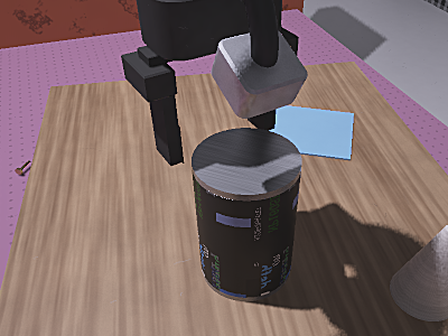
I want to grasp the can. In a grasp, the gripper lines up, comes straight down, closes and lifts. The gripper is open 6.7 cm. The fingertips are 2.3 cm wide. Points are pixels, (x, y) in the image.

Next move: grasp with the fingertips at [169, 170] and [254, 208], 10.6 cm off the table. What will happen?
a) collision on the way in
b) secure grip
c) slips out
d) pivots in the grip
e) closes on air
c
